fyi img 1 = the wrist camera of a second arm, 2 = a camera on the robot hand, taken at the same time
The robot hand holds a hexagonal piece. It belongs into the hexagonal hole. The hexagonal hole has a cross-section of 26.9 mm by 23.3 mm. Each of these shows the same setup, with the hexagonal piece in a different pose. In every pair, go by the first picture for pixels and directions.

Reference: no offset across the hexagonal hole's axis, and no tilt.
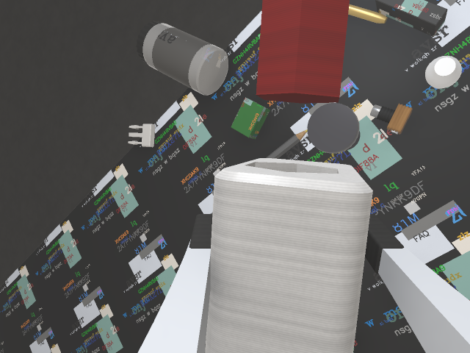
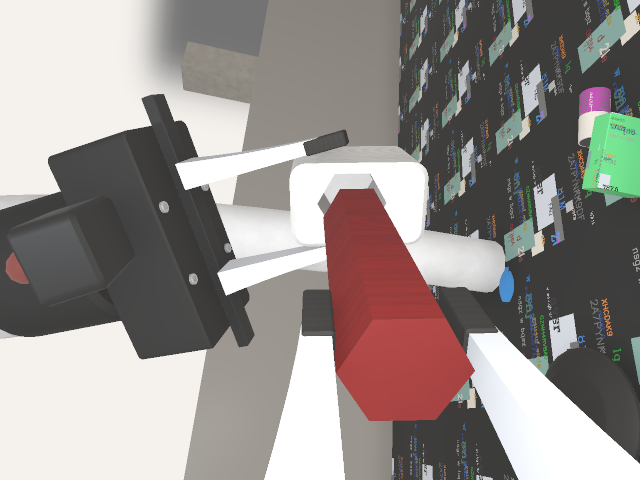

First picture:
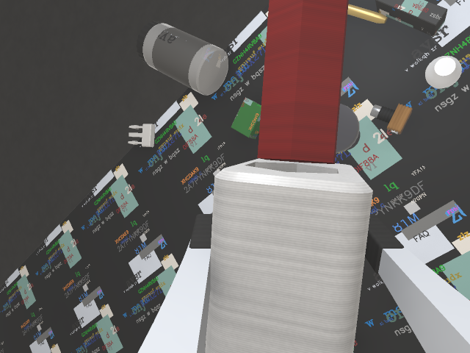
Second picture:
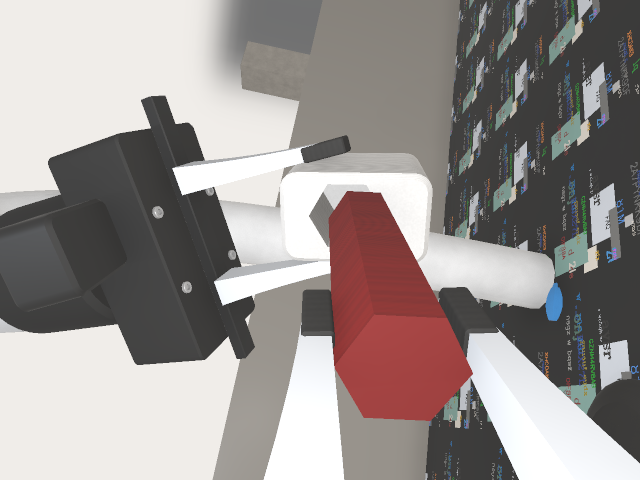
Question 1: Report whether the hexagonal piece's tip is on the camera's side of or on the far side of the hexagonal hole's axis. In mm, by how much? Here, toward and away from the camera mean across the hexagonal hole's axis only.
5.3 mm to the far side
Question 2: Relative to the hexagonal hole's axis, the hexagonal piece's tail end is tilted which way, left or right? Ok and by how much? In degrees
0°
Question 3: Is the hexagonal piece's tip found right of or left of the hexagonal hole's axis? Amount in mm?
1.1 mm right
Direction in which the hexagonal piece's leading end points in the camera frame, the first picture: [-0.07, 1.00, 0.04]

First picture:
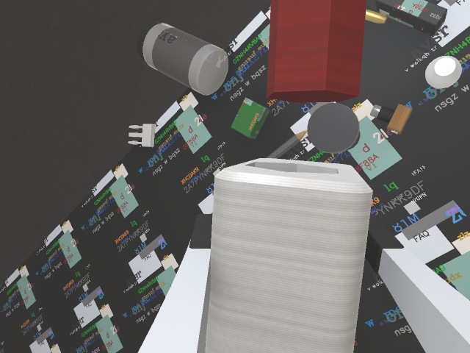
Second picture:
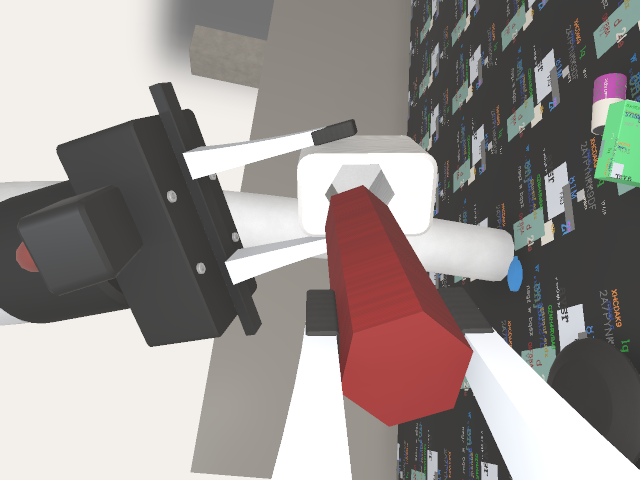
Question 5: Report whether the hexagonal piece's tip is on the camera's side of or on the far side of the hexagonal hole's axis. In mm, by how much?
2.9 mm to the camera's side
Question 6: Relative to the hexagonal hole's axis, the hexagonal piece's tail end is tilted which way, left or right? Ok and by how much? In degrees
2° left
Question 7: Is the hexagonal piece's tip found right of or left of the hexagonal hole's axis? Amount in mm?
2.8 mm right
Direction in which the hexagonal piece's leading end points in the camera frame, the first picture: [-0.04, 0.99, 0.11]

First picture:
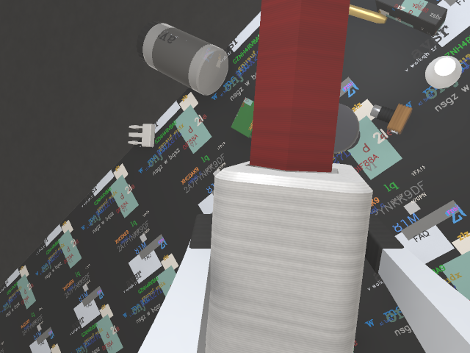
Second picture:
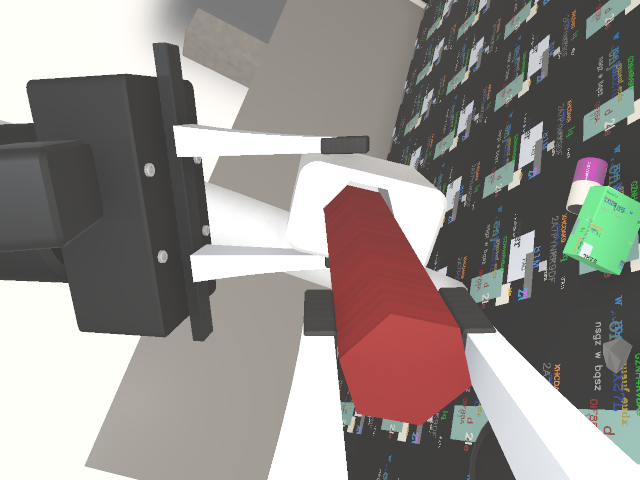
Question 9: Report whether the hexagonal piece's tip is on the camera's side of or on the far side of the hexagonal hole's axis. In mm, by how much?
1.5 mm to the camera's side
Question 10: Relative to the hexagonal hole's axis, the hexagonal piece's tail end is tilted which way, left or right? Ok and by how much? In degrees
0°
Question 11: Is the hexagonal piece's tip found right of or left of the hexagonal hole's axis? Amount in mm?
0.2 mm left
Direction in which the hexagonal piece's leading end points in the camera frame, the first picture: [-0.07, 0.99, 0.14]

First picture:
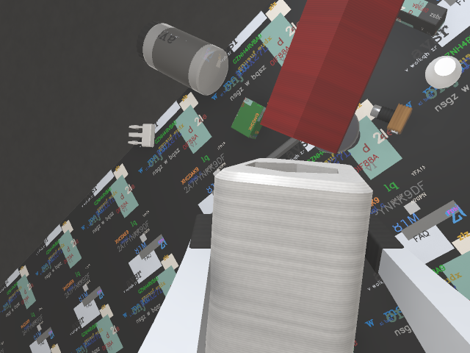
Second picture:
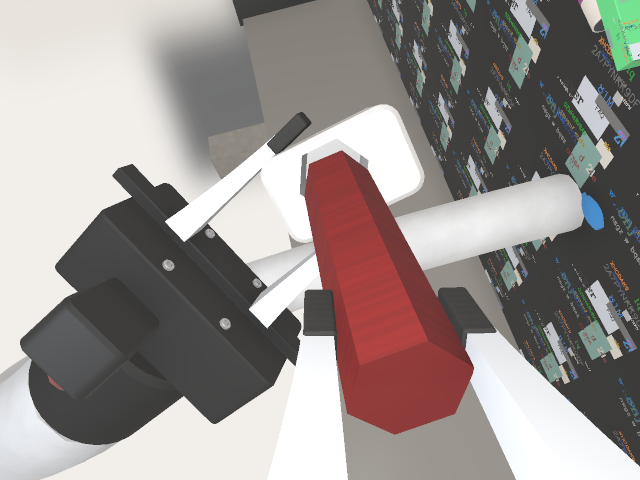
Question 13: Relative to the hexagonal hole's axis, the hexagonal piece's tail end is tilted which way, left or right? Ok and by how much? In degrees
17° right
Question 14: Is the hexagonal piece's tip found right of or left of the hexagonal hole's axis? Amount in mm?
1.2 mm right
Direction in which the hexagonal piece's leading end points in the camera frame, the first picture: [-0.35, 0.91, 0.21]
